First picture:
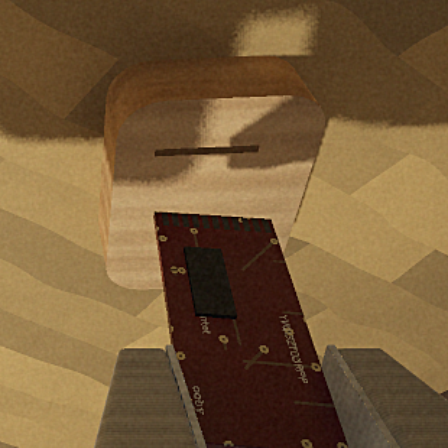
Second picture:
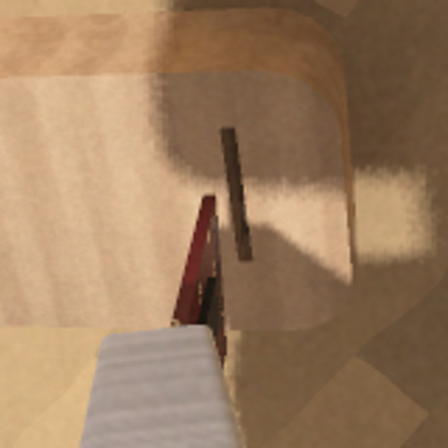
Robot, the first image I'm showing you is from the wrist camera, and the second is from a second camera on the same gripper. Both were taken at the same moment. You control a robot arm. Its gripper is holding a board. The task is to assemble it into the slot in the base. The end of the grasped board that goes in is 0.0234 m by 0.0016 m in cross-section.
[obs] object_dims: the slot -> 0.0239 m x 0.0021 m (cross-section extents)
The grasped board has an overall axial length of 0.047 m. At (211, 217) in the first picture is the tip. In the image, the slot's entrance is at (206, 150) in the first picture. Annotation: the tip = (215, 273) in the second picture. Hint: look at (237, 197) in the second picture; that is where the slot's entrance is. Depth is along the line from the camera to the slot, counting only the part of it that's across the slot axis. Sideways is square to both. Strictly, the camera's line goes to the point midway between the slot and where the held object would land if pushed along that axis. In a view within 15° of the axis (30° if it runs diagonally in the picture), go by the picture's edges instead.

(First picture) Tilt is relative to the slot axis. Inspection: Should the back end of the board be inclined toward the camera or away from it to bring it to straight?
The back end should be inclined 3° away from the camera.

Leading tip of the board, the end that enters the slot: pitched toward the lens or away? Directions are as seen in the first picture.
Away

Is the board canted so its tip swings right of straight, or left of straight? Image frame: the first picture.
Right

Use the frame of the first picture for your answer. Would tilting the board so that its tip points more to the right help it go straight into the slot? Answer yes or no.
no

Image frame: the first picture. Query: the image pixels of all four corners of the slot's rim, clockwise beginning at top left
(155, 149), (259, 145), (257, 152), (154, 156)

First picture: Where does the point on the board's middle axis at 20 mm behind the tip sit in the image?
(230, 298)

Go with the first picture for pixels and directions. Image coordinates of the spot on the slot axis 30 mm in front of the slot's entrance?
(248, 252)

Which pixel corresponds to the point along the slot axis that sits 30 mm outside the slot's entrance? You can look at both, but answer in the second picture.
(208, 357)

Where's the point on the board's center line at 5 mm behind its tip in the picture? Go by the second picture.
(210, 299)

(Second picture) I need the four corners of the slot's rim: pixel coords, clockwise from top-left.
(219, 128), (235, 127), (253, 261), (238, 261)

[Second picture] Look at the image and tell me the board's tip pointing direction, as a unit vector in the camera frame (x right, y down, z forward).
[0.16, -0.45, 0.88]

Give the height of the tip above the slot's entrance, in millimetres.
21

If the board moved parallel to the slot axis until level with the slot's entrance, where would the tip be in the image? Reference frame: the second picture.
(234, 171)

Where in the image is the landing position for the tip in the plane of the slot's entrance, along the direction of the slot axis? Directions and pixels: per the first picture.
(186, 151)

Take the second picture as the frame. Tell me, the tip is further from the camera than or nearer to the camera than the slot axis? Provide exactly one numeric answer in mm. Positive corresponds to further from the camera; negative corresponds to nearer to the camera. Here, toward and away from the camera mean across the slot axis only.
-5

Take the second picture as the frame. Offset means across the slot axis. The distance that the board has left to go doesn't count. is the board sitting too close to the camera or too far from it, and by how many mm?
too close to the camera, 5 mm

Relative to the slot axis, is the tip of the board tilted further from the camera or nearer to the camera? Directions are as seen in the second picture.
Further

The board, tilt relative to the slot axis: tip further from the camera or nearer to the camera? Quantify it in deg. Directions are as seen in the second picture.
6° further
